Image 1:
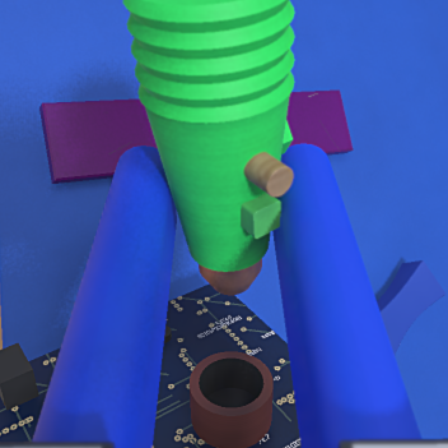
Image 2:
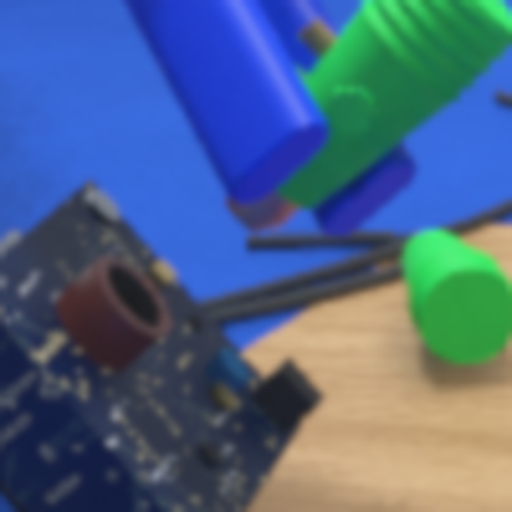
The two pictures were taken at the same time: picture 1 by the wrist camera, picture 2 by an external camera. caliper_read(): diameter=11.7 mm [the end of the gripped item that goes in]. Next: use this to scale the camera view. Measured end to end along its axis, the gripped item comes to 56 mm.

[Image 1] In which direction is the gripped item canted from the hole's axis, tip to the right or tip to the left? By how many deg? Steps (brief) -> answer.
Tip at [231, 280]
50 mm back along its center line: [210, 18]
If it were straight, that would be at [230, 6]
The difference has a component of 19.7 px to the left
At about 7.09 px/mm, that's 19.7 / 7.09 = 2.8 mm
Its rear end leans asin(2.8 / 50) = 3° that way, so its tip points to the right
Answer: Right, 3°
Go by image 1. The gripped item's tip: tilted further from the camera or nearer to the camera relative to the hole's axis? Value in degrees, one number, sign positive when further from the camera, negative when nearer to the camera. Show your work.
If it were straight, the gripped item would be seen about 52° from end-on
It's seen about 46° from end-on
Its rear end leans 52 - 46 = 6° nearer to the camera, so its tip points further from the camera
Answer: 6
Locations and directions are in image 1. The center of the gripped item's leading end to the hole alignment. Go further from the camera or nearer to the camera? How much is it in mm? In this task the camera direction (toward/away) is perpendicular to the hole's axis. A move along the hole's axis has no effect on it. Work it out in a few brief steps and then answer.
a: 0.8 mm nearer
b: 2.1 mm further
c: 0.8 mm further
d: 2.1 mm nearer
Image 1: tip at [231, 280], hole at [231, 381]
Image 2: tip at [241, 216], hole at [134, 295]
Let g be the gap along the axis, d the offset away from image 1's camera, and s the offset to the right in image 1
s ≈ 0.2 mm
In image 1 it looks 18.1 mm out along the axis: 0.68 g + 0.74 d = 18.1
In image 2 it looks 21.8 mm out along the axis: 0.92 g - 0.22 d - 0.34 s = 21.8
Solving: g = 24.3 mm, d = 2.1 mm
Answer: d
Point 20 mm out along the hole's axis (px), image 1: [230, 306]
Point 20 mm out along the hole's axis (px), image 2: [218, 222]
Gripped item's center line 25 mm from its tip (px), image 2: [346, 114]
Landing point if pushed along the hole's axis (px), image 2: [138, 305]
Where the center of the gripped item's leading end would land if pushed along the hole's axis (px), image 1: [232, 373]
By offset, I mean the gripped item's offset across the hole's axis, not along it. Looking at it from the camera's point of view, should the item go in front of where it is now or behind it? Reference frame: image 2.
behind
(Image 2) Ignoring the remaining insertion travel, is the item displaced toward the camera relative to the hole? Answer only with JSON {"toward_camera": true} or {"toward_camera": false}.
{"toward_camera": true}
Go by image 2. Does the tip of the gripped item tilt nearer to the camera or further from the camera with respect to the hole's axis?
Nearer
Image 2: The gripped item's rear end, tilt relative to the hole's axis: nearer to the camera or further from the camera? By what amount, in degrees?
Further, 6°
